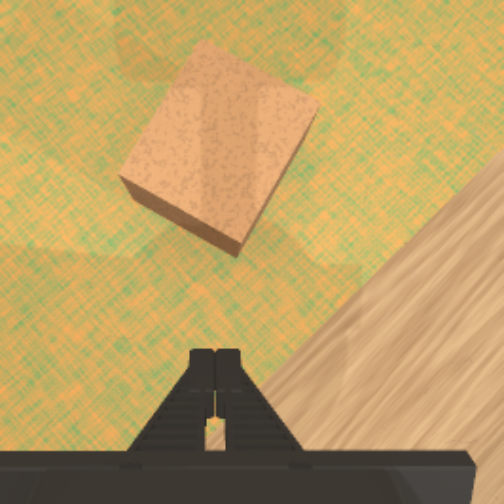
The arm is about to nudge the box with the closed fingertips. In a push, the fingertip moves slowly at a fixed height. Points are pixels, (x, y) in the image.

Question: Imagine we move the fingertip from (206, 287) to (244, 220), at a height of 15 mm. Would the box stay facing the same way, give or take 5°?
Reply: No.
